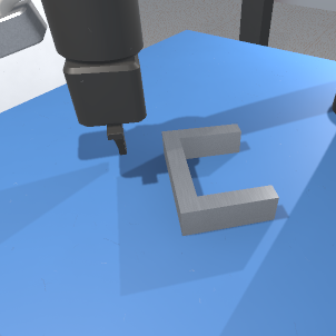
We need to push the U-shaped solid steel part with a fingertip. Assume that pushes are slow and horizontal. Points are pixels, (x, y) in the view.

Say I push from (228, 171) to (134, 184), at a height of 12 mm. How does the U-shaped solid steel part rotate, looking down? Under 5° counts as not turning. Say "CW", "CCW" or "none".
none
